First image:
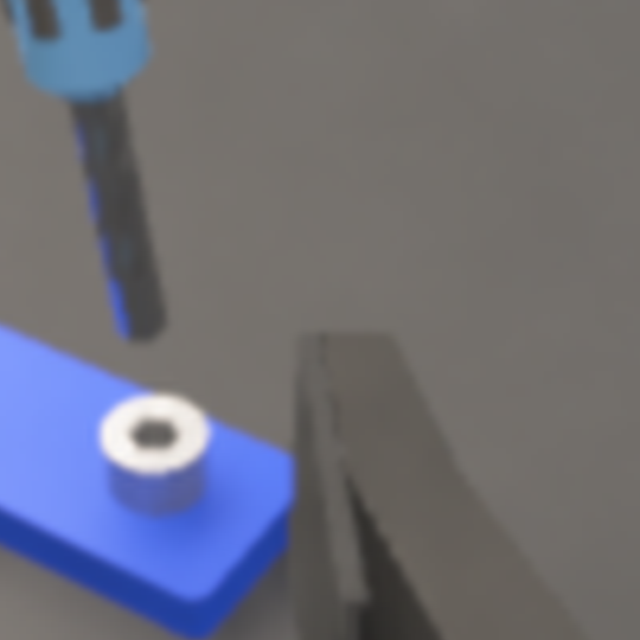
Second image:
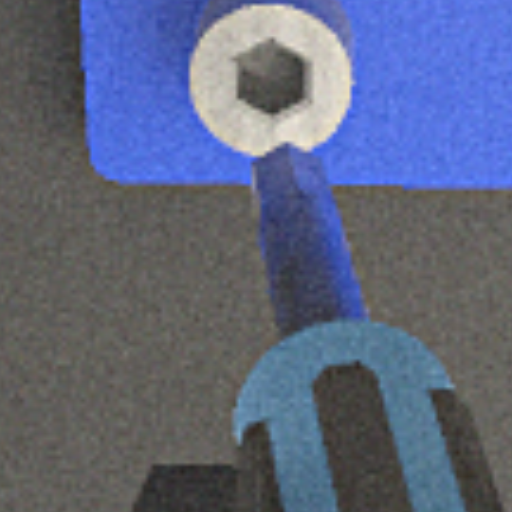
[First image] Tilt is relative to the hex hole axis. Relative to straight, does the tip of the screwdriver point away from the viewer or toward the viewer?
toward
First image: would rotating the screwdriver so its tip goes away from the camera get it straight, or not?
yes
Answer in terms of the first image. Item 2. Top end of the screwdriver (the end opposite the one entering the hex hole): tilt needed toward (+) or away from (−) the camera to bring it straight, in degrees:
4°
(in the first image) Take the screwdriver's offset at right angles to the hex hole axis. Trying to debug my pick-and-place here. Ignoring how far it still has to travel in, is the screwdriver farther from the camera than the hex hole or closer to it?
Farther
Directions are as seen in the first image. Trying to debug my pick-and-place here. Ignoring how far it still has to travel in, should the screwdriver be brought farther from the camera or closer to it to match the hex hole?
Closer
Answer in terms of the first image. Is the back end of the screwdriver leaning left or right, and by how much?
Left, 7°
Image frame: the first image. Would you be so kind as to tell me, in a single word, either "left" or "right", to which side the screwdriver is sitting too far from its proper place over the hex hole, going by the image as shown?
left
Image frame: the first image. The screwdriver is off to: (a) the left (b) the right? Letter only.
a
